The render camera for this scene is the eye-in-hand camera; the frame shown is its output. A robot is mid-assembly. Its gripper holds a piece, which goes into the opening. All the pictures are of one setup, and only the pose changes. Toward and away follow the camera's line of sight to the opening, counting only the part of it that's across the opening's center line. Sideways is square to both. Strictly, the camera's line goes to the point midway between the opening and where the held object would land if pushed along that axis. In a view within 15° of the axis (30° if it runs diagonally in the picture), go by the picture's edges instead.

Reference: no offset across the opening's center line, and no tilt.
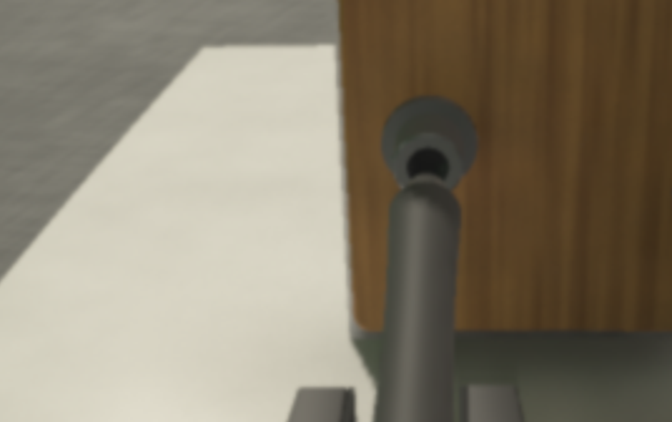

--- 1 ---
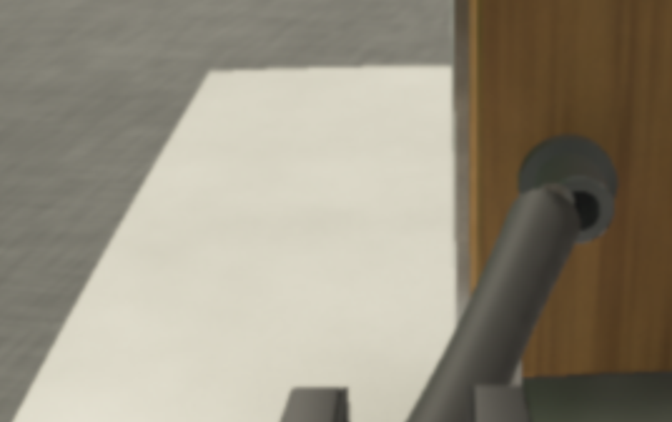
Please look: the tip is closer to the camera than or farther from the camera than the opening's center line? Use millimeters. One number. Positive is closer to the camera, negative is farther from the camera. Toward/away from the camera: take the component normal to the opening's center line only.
+3
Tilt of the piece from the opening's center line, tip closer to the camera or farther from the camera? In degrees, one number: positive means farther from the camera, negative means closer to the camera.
+6.8

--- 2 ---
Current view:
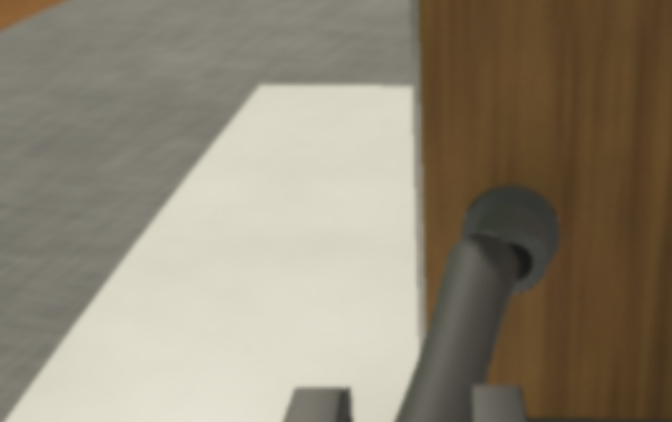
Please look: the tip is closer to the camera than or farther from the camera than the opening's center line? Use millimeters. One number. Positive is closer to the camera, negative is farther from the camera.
+2
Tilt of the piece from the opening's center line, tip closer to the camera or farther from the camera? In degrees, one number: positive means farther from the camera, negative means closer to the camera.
+6.9

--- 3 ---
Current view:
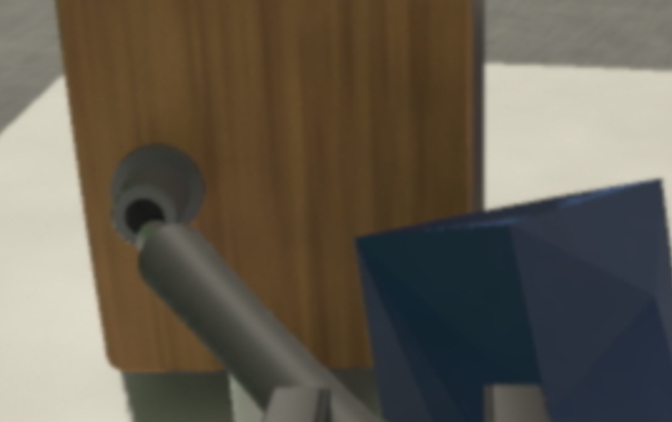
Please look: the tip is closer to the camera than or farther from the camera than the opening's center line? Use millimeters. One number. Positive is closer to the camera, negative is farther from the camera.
+5
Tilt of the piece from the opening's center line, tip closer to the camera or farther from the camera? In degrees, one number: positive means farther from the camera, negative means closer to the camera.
+17.0

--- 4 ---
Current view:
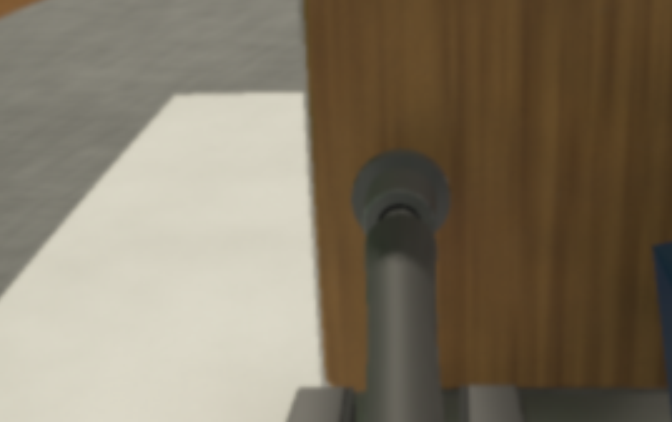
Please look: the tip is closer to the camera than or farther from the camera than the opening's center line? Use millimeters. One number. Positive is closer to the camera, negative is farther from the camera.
0
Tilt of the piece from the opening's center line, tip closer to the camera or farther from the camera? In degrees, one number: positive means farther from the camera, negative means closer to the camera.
+2.7

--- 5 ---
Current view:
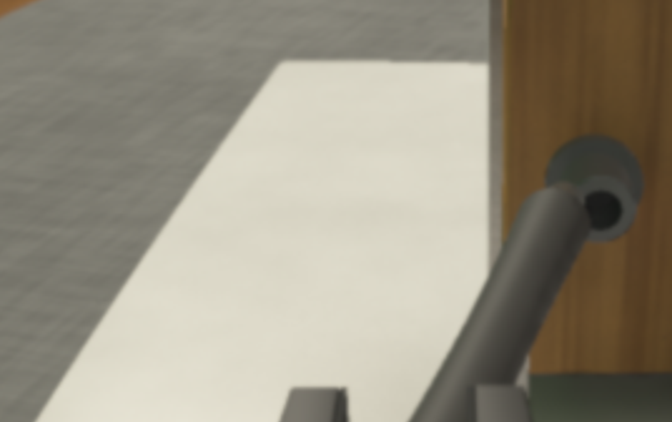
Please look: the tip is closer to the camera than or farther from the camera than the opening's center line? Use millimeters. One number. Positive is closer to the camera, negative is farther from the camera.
+4
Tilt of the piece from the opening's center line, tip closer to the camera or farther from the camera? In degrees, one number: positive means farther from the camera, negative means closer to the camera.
+3.4

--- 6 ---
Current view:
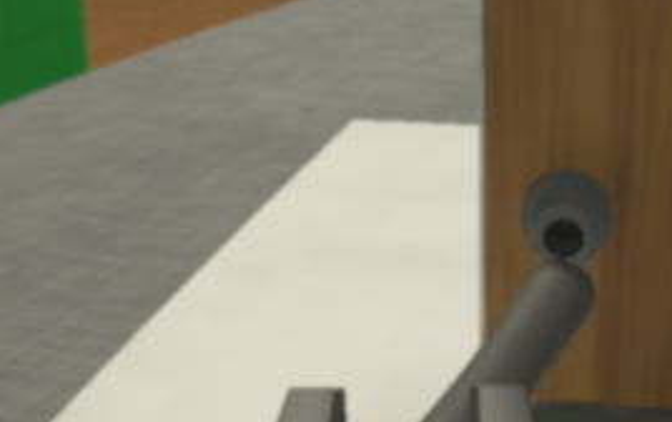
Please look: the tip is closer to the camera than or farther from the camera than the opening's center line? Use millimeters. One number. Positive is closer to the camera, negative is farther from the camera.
-1
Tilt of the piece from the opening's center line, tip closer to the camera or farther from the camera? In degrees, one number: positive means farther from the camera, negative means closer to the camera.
+4.8
